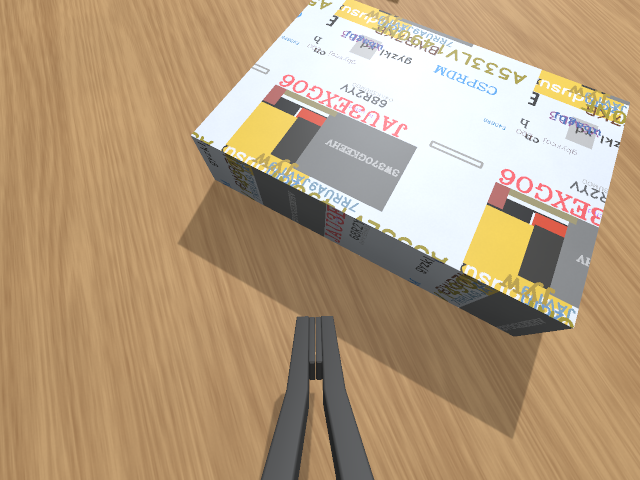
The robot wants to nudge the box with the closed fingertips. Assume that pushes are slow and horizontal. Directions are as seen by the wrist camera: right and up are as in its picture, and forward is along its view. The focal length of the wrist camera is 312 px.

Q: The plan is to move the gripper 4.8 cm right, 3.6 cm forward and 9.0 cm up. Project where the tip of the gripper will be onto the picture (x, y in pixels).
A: [411, 127]

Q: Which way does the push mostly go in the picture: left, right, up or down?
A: up

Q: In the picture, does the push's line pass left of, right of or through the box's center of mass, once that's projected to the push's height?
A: Through it

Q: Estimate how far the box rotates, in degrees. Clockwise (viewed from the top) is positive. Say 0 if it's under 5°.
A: 0
